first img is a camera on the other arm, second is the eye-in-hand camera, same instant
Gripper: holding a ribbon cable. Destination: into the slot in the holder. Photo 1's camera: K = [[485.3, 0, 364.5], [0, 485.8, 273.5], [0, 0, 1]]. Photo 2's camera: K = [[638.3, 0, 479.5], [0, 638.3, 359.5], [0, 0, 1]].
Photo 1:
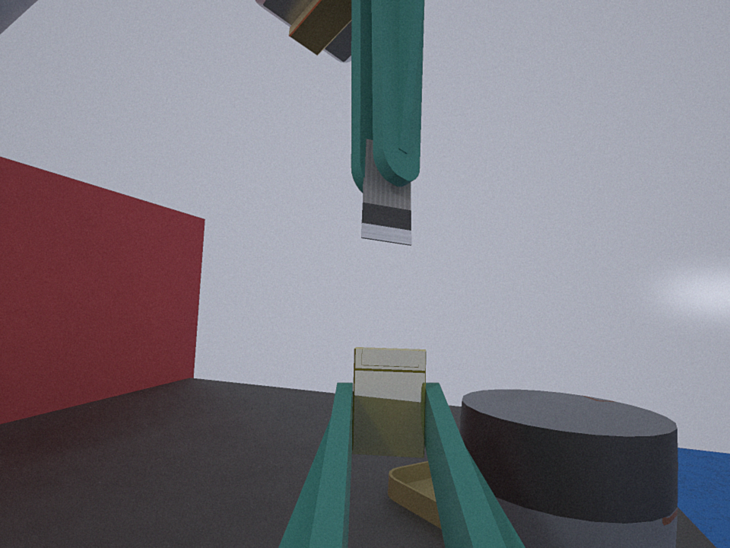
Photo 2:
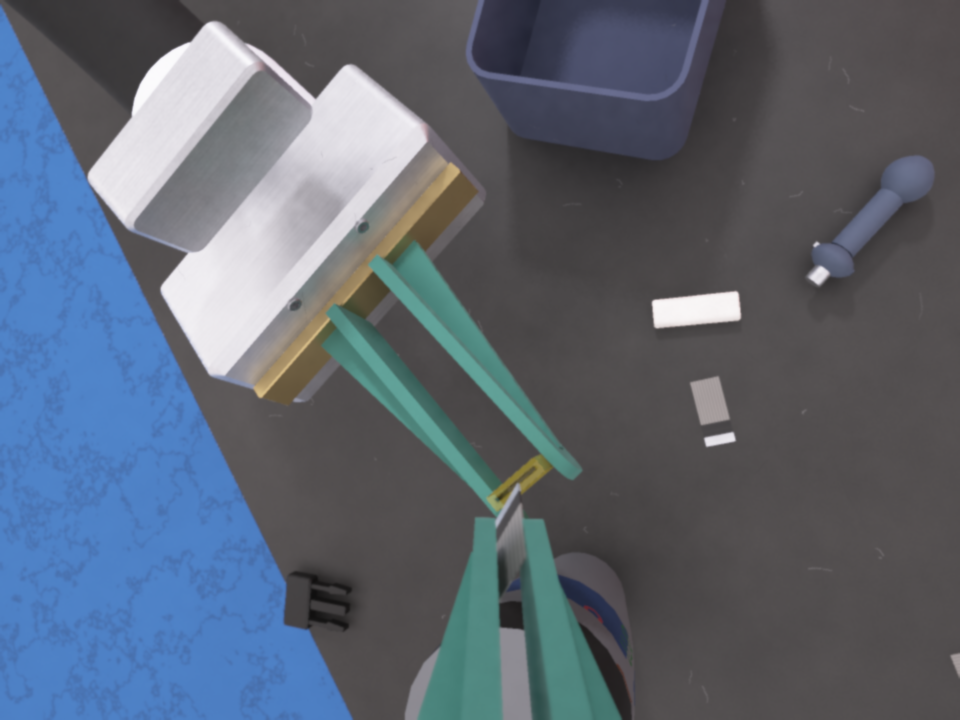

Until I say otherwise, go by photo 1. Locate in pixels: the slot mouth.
[390, 349]
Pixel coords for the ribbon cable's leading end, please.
[386, 241]
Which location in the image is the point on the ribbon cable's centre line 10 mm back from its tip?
[387, 206]
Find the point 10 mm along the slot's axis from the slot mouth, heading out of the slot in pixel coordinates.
[391, 306]
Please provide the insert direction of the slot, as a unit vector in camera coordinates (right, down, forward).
[-0.03, 1.00, -0.06]
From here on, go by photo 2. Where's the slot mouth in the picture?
[515, 484]
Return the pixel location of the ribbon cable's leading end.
[504, 508]
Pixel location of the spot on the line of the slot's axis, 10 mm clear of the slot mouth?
[505, 489]
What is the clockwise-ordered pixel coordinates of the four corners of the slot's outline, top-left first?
[494, 499], [533, 466], [535, 469], [497, 502]
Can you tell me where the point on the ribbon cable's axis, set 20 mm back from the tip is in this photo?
[507, 554]
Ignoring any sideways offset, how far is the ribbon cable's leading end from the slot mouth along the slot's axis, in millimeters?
25.8 mm
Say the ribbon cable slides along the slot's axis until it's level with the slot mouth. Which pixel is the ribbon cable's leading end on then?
[528, 491]
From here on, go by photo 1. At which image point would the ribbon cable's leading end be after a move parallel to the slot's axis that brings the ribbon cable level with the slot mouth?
[384, 347]
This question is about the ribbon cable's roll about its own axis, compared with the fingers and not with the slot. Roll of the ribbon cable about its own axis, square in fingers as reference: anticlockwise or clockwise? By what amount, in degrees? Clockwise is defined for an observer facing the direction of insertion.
clockwise, 27°
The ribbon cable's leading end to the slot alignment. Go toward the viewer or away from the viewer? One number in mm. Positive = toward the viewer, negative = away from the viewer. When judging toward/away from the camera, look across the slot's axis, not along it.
3.6
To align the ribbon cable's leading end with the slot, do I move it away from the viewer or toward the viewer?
toward
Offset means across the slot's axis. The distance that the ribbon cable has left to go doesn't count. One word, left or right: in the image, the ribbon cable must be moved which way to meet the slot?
right
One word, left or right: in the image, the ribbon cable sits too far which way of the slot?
left
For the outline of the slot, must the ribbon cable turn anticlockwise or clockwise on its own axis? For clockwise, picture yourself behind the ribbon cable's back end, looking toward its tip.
clockwise
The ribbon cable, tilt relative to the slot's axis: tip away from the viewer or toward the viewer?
toward
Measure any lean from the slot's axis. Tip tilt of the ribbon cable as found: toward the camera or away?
As found, the tip is tilted 21° toward the camera.
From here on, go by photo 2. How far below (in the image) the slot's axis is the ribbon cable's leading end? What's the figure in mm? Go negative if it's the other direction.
1.6
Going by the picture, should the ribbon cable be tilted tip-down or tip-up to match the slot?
tip-down
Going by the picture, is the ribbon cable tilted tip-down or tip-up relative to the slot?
tip-up
